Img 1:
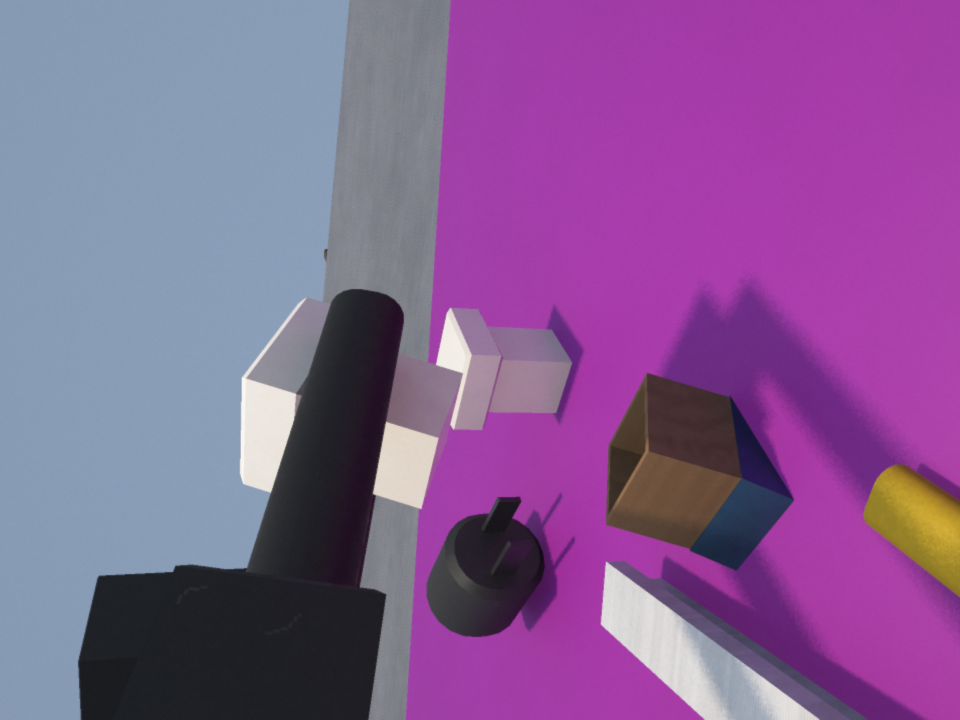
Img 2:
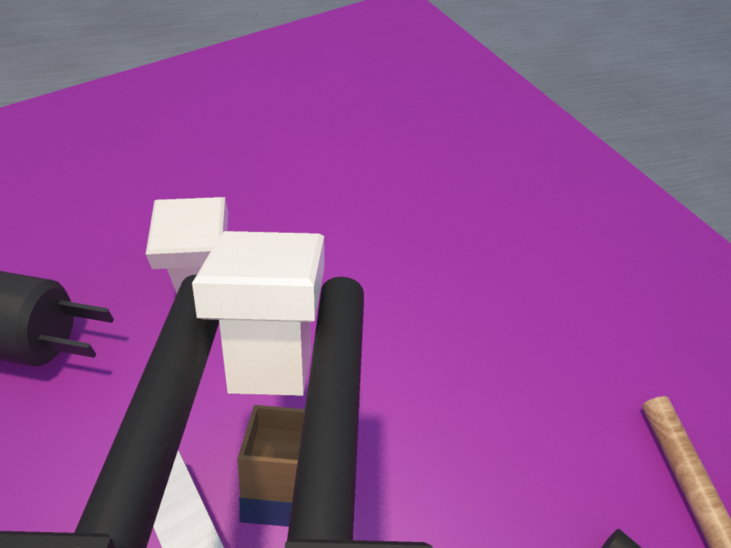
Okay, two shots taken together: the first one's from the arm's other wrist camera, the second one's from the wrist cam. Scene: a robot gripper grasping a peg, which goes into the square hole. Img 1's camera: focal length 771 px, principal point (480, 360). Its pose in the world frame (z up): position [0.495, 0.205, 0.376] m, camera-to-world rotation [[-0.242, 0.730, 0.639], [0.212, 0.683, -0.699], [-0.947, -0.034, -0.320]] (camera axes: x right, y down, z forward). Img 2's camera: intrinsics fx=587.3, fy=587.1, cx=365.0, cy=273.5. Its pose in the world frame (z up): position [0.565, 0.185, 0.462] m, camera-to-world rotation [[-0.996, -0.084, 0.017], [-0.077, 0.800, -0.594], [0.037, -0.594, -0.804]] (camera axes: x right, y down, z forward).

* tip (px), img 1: (442, 440)
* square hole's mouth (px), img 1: (626, 448)
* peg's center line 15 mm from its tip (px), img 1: (355, 413)
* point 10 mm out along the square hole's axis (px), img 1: (572, 432)
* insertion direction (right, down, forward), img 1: [0.96, 0.28, 0.04]
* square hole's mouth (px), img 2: (281, 433)
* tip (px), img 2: (271, 371)
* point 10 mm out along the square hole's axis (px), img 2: (281, 406)
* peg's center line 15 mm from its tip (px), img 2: (267, 315)
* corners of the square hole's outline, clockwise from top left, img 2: (257, 408), (316, 413), (308, 461), (243, 455)
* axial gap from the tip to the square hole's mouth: 31.6 mm
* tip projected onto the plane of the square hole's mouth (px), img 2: (274, 464)
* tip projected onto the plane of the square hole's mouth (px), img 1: (626, 493)
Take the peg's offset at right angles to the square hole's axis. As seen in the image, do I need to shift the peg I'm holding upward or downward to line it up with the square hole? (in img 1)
upward
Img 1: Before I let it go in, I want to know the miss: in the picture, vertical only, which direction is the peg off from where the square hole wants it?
Down
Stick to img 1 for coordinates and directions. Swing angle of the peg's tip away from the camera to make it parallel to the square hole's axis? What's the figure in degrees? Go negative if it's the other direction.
5
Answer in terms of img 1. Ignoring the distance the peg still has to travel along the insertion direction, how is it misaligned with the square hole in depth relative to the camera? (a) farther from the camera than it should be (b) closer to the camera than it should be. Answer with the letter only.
b
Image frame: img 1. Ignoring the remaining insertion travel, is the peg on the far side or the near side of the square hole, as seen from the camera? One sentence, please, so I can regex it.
It is on the near side.
